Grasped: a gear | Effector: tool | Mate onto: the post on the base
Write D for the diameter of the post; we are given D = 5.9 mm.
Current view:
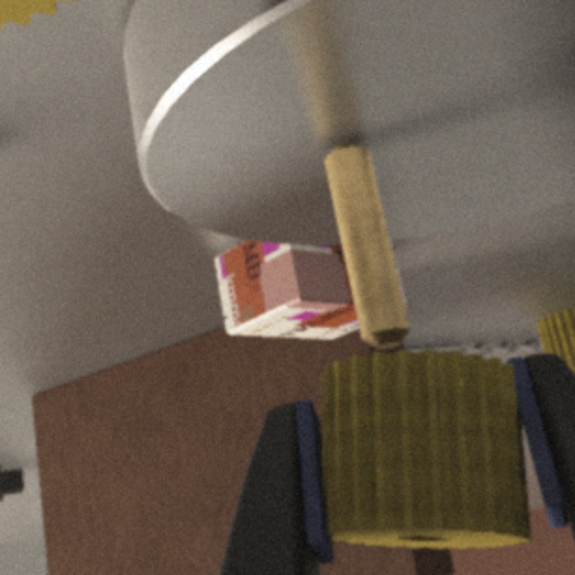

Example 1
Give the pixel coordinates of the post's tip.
[388, 345]

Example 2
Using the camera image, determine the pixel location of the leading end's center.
[417, 374]

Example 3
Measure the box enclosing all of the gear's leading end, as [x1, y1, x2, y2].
[332, 352, 507, 393]

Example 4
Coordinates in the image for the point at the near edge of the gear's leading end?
[414, 352]

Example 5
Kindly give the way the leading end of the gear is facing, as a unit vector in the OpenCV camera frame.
[0.05, -0.93, 0.37]

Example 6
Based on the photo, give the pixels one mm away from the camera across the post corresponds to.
1.8

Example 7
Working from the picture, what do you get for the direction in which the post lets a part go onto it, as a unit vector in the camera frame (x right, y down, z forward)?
[-0.13, -0.93, 0.35]

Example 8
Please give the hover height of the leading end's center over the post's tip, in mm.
4 mm

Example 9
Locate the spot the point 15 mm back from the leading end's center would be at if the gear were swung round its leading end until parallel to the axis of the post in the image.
[446, 503]

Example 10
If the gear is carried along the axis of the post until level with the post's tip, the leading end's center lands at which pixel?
[409, 340]

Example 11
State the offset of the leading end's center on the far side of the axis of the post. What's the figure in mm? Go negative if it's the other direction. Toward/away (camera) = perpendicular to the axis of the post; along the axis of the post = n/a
-1

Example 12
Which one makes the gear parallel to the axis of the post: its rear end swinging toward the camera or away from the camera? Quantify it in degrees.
away, 4°

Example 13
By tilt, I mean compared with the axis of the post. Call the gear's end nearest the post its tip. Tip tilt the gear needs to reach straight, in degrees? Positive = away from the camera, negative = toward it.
-4°

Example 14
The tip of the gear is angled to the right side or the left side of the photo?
It is angled to the right side.

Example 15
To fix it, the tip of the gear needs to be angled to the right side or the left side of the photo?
It needs to be angled to the left side.
